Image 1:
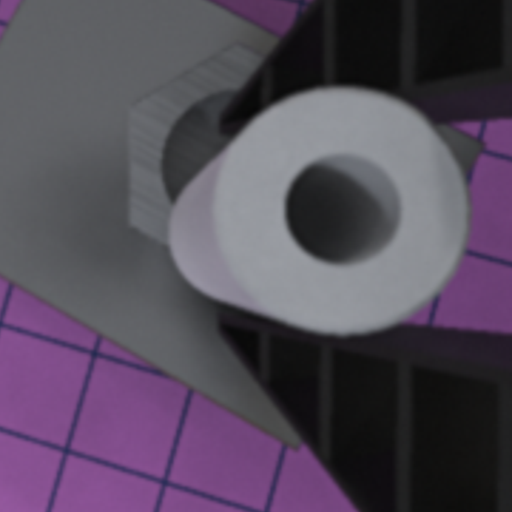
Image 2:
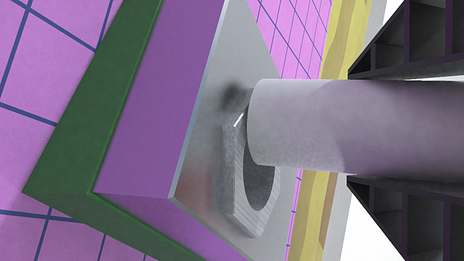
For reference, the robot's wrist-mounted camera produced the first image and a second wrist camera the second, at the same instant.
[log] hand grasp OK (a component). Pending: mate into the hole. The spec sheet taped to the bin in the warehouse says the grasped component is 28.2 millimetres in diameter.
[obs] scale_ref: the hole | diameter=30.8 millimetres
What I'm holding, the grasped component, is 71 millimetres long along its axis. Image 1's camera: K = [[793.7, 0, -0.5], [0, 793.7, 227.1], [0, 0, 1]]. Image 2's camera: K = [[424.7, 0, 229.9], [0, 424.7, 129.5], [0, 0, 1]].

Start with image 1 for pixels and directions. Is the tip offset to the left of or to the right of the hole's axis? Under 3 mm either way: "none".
none
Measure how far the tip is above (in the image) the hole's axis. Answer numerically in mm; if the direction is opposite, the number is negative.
-13.8
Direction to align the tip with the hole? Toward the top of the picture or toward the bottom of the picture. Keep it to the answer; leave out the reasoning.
Up
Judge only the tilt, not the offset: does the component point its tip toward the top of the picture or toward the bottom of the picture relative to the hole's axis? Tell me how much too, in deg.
Down, 3°
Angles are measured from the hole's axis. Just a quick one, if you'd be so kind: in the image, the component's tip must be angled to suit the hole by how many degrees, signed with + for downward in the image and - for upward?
-3°
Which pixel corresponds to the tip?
(239, 232)
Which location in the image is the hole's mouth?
(238, 164)
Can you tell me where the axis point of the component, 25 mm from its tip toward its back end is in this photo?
(263, 227)
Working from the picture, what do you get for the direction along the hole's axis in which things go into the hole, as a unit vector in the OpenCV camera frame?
[0.14, -0.01, 0.99]
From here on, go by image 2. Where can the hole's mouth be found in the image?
(260, 163)
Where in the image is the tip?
(263, 121)
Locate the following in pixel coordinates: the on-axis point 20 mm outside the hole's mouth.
(321, 166)
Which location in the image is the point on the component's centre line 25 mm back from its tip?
(340, 126)
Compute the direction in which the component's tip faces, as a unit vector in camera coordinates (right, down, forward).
[-0.91, -0.06, 0.41]
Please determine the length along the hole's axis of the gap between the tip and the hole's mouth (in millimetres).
0.8 mm
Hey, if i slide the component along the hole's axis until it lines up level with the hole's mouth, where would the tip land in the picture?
(260, 121)
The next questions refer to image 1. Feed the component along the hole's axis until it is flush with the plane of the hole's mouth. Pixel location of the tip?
(239, 232)
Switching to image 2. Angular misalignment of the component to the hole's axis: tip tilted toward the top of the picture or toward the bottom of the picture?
Up
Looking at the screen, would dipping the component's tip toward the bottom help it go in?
Yes
